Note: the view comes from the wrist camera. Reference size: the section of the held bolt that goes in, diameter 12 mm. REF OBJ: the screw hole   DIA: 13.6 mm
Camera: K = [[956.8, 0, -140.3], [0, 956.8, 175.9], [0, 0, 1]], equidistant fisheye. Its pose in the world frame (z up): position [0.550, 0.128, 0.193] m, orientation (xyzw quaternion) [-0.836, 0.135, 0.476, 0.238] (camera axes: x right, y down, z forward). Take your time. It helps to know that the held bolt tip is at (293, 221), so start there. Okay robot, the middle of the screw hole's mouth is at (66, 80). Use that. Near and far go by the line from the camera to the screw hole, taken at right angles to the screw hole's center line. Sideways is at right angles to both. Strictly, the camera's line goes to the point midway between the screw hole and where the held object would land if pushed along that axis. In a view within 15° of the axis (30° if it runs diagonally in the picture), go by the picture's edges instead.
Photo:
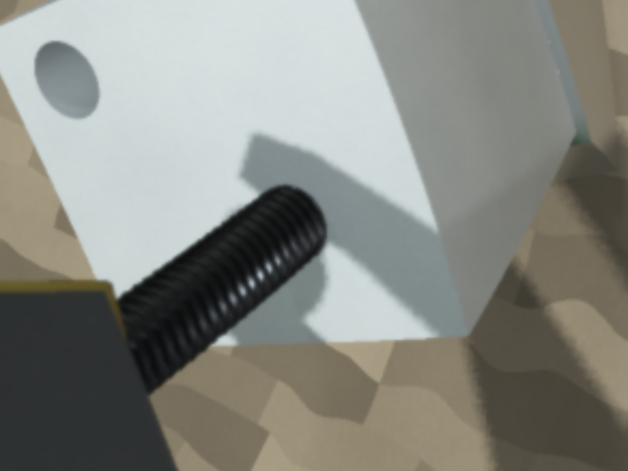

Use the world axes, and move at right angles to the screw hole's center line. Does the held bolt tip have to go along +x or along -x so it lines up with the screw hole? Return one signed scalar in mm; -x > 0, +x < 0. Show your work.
Move down in the image ≈ -37.7 mm, along [0.06, -0.77, -0.64]
Move farther from the camera ≈ 21.2 mm, along [-0.97, 0.10, -0.21]
x: -37.7 × 0.06 + 21.2 × -0.97 = -22.8 mm
=> 22.8
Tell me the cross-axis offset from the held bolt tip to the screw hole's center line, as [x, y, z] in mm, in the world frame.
[-22.9, 31.1, 19.6]
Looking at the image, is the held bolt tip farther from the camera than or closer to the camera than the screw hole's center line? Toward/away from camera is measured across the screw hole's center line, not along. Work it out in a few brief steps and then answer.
Tip at (293, 221), screw hole at (66, 80)
Gap along the axis ≈ 0.6 mm
Pushed straight in, it lands at (295, 219)
Its miss has a component of 101.1 px closer to the camera
Scale that way ≈ 4.77 px/mm
Offset = 101.1 / 4.77 = 21.2 mm
=> Closer
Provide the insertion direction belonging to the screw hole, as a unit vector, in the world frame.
[0.22, 0.63, -0.74]
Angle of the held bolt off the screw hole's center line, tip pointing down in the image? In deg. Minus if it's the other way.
5
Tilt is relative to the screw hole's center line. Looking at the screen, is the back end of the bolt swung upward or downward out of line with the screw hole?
upward
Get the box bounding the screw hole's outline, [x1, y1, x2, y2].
[33, 41, 99, 119]
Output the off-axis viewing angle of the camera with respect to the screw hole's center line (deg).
47
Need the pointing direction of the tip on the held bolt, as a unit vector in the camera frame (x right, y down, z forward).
[0.79, -0.36, 0.49]
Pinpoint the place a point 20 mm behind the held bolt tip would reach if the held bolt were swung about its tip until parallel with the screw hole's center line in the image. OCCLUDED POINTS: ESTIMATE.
(220, 295)
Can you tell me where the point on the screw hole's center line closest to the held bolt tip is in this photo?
(63, 81)
